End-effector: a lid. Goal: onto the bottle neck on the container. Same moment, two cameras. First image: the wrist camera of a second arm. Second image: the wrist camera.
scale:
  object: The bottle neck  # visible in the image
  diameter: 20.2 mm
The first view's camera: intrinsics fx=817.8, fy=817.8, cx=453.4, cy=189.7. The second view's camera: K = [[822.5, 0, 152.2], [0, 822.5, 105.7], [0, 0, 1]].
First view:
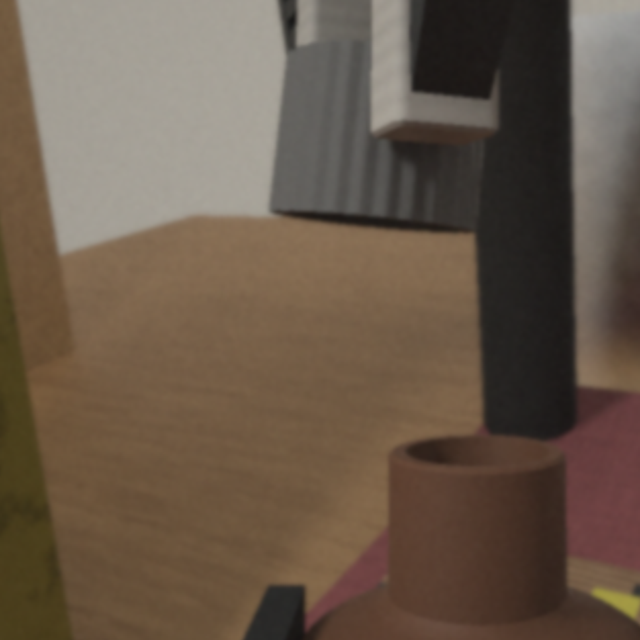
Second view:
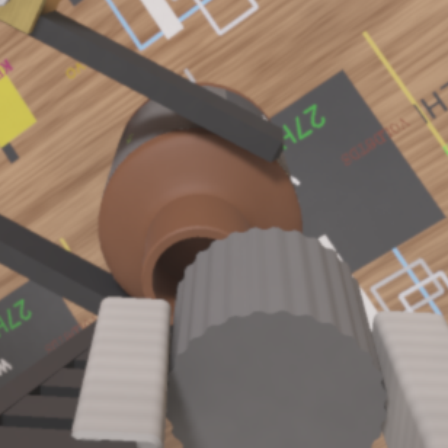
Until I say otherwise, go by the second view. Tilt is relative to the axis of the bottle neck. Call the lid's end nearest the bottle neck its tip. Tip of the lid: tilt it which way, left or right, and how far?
3° to the left

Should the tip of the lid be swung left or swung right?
It should be swung left.

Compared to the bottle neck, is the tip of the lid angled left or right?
Right.

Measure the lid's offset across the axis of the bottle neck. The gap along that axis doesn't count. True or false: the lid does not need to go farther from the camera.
False

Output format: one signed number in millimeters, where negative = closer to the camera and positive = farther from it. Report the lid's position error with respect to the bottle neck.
-8.6

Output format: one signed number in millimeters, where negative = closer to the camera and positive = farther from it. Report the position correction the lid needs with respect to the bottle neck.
8.6

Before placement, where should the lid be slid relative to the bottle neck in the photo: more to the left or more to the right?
It should be slid more to the left.

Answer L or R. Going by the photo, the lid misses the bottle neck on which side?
R

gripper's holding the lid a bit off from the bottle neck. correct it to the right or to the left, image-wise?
to the left

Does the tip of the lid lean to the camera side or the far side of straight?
It leans to the camera side, by 4°.

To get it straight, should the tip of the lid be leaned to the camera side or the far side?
Lean it 4° to the far side.

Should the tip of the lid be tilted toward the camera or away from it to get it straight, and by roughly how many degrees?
Away from the camera, 4°
